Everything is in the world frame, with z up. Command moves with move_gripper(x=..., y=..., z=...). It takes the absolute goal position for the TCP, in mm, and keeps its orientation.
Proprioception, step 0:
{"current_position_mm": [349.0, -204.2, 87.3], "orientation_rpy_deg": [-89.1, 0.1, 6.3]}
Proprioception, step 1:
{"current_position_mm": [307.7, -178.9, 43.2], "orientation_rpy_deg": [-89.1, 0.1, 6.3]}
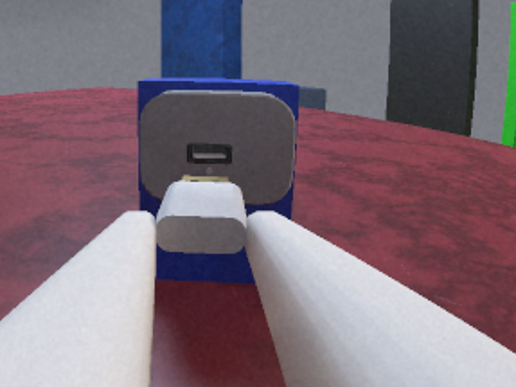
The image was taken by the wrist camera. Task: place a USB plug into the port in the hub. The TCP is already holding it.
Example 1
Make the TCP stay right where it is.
move_gripper(x=307.7, y=-178.9, z=43.2)
